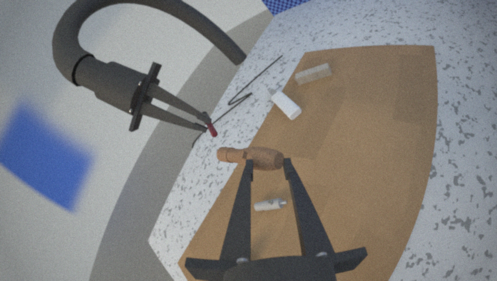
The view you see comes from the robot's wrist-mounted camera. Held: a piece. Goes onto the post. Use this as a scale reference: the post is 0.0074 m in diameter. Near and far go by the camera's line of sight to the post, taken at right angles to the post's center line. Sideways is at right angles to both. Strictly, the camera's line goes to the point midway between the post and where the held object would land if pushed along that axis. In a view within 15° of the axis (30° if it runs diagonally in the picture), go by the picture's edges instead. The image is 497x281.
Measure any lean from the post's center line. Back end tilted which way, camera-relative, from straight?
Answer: Toward the camera.

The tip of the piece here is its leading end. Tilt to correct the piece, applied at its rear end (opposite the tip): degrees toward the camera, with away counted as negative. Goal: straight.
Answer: -4°

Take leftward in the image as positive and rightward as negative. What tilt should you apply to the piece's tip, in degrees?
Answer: -30°

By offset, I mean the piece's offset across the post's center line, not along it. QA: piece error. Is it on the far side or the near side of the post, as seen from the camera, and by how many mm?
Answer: Far side, 21 mm

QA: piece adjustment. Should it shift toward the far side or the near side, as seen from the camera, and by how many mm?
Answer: Near side, 21 mm
